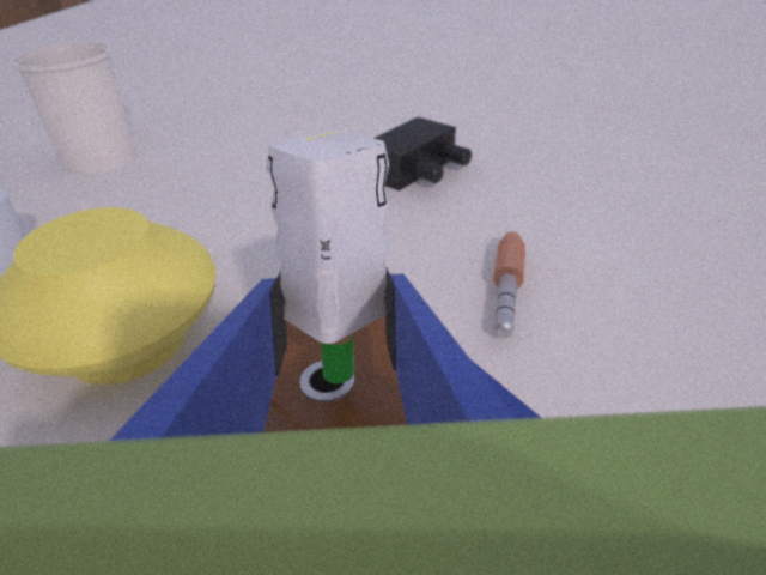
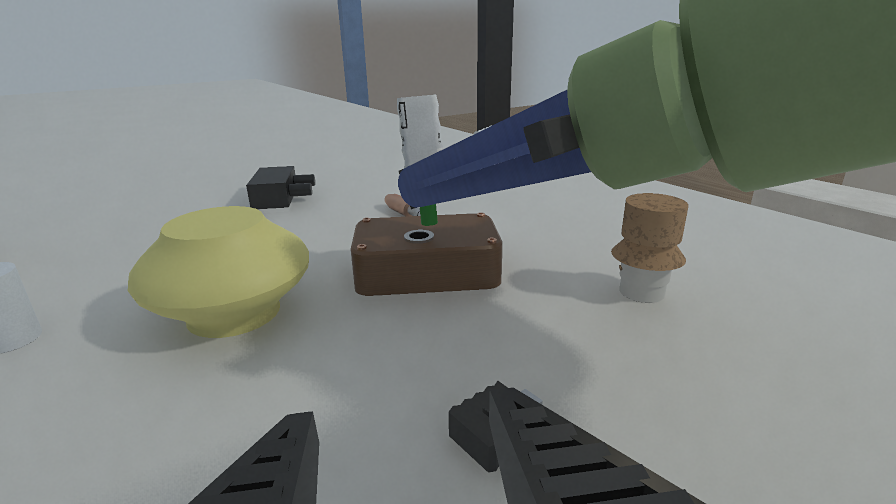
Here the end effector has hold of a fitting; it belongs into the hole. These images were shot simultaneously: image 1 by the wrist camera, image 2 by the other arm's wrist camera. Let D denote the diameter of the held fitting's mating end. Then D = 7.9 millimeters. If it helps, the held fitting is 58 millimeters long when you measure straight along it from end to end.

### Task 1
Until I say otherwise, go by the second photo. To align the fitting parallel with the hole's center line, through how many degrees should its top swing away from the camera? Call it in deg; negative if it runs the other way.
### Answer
-7
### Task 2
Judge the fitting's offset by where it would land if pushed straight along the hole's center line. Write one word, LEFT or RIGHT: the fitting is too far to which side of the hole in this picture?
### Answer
RIGHT
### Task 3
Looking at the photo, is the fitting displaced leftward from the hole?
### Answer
No
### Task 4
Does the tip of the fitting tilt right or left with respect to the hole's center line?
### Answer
right
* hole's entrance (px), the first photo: (327, 379)
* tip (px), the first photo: (338, 373)
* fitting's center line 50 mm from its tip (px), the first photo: (329, 181)
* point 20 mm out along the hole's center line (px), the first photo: (318, 320)
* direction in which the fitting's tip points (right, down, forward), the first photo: [0.00, 0.87, 0.50]
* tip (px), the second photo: (429, 223)
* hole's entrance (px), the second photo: (419, 235)
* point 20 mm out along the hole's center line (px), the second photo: (417, 195)
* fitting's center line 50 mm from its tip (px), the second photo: (418, 114)
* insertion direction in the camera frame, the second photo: [0.02, 0.91, 0.41]
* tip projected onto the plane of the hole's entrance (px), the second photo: (430, 234)
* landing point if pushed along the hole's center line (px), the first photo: (340, 389)
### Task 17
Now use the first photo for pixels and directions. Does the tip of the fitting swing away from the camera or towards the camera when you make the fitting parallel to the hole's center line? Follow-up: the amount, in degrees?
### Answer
away, 7°
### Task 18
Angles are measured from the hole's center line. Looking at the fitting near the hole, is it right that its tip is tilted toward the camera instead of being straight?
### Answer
Yes
